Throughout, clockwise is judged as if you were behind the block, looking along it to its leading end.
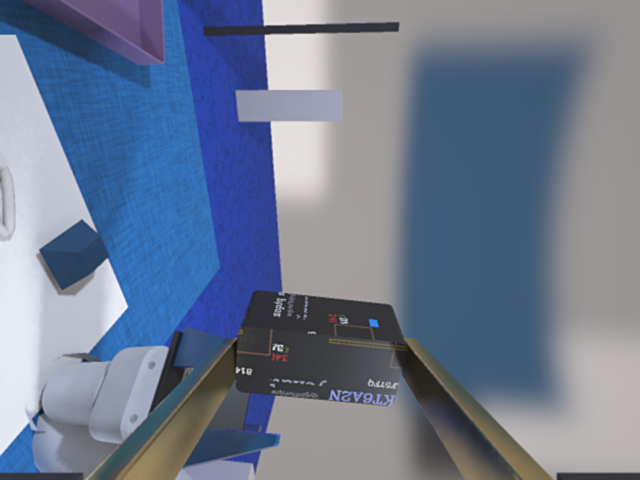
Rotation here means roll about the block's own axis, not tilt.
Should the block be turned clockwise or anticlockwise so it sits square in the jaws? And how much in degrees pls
anticlockwise, 7.0 degrees

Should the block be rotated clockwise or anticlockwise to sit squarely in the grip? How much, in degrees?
anticlockwise, 7.0 degrees
